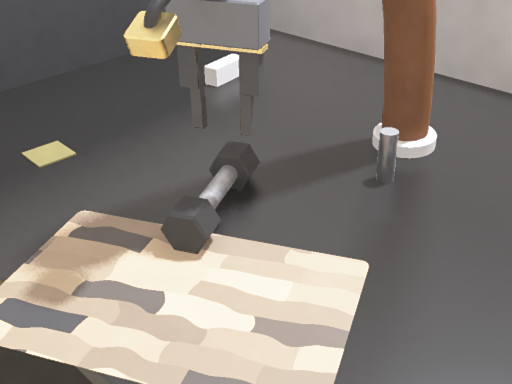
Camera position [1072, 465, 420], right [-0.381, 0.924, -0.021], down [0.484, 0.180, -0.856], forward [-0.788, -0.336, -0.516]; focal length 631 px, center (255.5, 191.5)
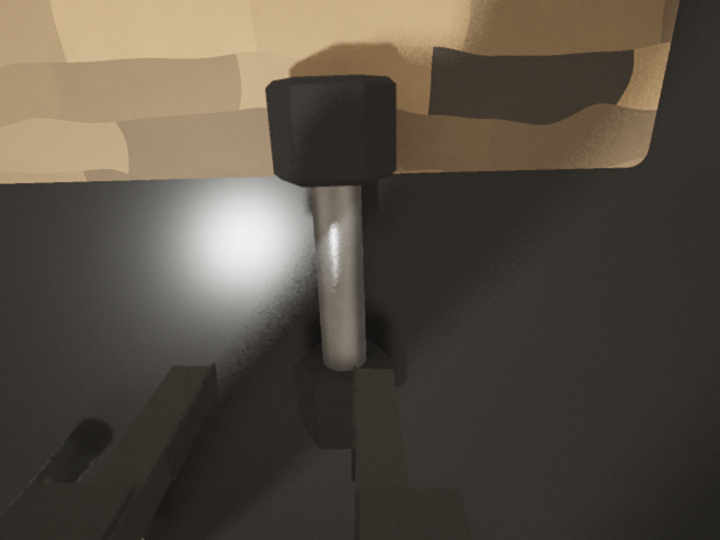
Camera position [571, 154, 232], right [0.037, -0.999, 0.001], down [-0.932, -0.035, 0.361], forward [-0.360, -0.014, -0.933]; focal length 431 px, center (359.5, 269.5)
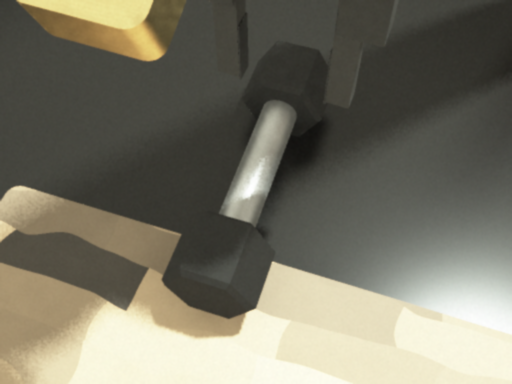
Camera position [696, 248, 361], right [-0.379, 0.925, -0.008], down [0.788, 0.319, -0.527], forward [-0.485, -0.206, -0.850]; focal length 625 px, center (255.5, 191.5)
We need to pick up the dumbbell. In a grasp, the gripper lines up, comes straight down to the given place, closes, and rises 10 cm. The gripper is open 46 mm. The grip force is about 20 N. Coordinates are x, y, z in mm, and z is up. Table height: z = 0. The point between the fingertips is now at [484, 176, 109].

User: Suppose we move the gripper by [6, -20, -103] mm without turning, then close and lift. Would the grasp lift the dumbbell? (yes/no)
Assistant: yes
